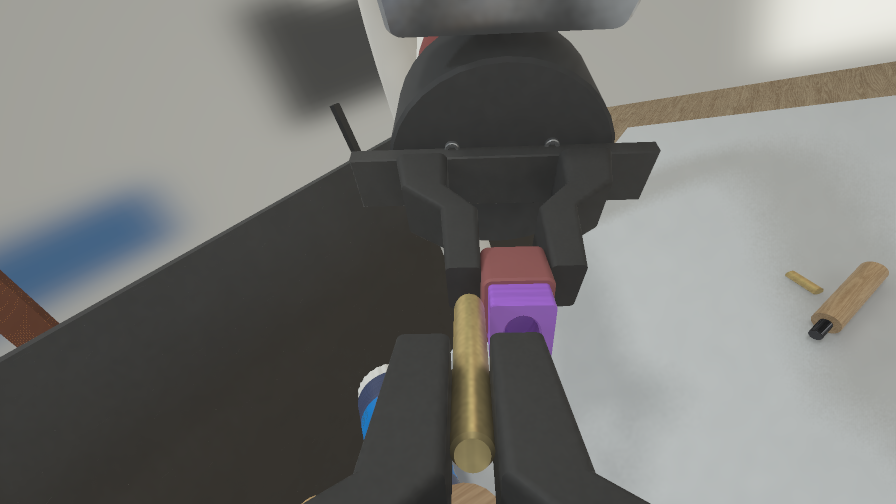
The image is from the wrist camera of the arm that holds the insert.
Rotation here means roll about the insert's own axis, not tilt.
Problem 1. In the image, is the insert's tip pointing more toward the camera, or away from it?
away
